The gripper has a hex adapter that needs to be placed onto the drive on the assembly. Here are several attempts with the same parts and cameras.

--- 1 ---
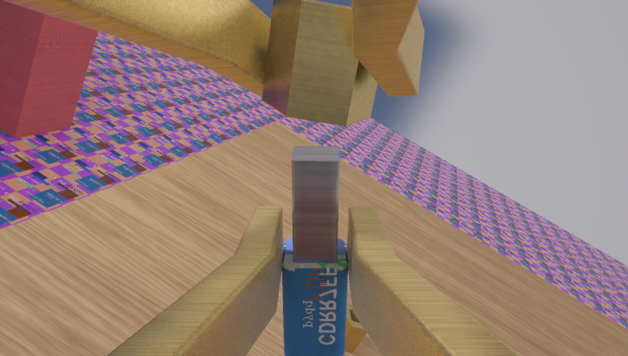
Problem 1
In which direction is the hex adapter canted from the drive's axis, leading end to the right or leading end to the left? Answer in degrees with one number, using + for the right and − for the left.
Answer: -9

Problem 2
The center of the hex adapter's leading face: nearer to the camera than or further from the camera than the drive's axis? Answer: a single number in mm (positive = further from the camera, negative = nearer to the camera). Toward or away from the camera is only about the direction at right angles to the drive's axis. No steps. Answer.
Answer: 3

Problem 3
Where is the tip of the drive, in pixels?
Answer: [315, 153]

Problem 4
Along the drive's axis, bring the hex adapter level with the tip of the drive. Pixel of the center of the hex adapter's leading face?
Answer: [316, 150]

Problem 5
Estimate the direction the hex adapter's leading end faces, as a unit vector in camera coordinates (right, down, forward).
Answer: [-0.16, 0.91, 0.38]

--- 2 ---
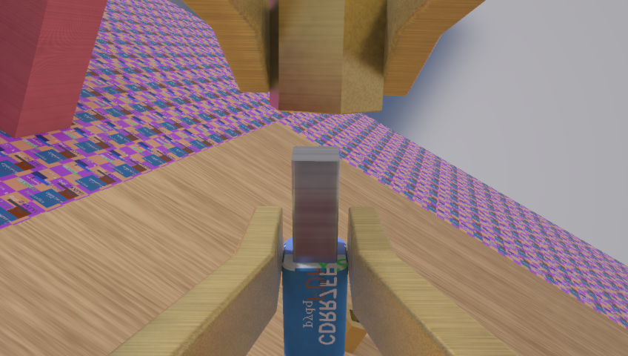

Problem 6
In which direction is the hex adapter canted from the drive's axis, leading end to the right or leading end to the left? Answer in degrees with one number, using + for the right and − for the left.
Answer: -1

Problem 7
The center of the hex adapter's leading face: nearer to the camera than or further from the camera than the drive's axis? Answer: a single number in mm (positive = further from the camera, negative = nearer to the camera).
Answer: -4

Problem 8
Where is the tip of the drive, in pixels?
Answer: [315, 153]

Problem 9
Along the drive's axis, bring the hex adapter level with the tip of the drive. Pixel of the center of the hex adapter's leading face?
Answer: [323, 158]

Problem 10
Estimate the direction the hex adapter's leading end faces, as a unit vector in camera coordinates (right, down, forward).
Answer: [-0.02, 0.97, 0.25]

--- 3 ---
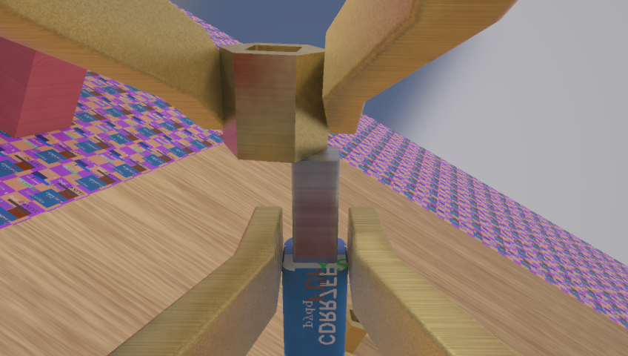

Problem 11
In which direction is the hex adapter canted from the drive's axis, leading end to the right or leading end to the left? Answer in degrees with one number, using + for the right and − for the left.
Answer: -1

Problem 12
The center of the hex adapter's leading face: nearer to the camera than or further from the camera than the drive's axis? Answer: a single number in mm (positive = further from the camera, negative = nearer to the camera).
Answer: 5

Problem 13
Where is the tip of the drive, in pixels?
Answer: [315, 153]

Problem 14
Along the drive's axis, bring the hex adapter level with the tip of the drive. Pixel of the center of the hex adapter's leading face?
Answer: [275, 148]

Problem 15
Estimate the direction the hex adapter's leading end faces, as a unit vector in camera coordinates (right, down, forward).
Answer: [-0.03, 0.92, 0.38]

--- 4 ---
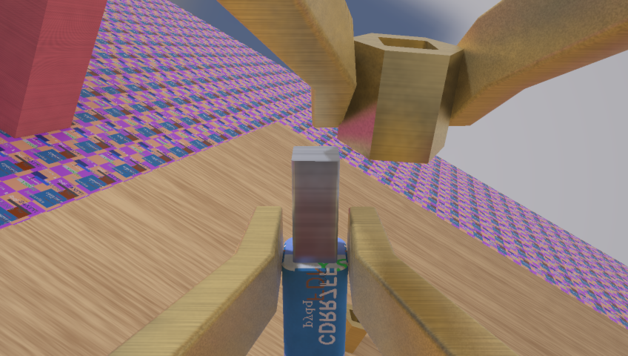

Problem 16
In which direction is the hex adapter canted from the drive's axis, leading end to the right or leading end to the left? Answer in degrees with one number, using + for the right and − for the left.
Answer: -4

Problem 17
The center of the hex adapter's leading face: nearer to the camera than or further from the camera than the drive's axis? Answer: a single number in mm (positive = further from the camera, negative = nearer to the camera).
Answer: 3

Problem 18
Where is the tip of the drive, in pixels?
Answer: [315, 153]

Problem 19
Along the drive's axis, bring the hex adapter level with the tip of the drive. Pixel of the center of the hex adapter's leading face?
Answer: [390, 152]

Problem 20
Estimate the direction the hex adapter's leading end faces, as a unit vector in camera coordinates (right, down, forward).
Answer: [-0.08, 0.89, 0.44]

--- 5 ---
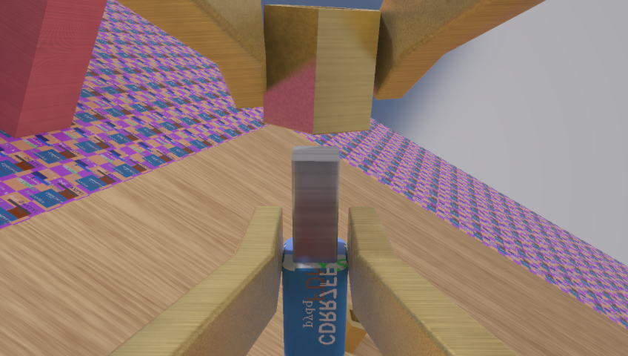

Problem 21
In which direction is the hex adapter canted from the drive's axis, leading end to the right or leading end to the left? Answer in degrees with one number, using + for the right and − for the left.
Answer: -2

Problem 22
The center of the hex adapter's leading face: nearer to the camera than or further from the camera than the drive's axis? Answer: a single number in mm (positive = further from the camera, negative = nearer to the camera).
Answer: -5

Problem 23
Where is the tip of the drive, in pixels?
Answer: [315, 153]

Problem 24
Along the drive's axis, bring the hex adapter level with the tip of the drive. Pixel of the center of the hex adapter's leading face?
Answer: [318, 158]

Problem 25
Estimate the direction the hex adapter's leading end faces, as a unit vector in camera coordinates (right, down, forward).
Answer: [-0.05, 0.93, 0.38]

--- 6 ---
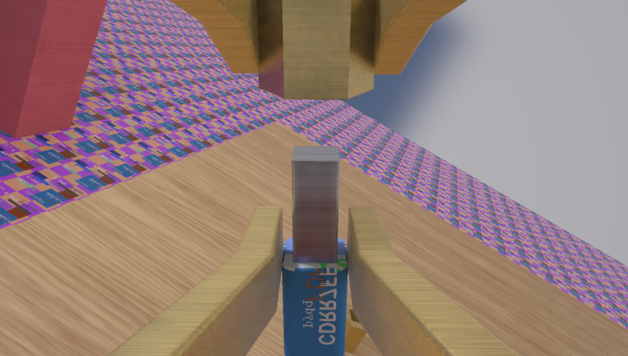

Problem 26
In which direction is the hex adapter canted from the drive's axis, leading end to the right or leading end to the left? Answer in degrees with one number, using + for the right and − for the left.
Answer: 0

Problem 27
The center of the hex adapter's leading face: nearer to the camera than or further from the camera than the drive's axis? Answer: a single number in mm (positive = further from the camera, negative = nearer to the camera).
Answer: 0

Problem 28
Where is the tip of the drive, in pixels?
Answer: [315, 153]

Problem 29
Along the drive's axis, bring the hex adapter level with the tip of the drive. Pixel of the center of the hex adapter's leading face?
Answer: [315, 153]

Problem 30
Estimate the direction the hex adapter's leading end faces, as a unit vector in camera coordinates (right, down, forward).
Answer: [-0.01, 0.93, 0.38]

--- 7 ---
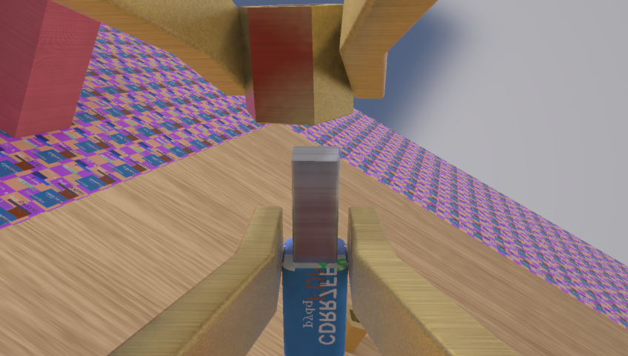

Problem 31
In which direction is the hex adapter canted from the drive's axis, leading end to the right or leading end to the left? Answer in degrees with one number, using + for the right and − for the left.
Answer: 2

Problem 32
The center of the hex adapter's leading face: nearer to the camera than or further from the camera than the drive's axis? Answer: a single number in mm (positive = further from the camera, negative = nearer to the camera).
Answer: 2

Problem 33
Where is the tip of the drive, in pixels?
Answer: [315, 153]

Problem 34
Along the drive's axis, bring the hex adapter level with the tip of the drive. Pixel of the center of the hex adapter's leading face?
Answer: [298, 151]

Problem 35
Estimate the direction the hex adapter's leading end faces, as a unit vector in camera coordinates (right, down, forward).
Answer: [0.02, 0.92, 0.38]
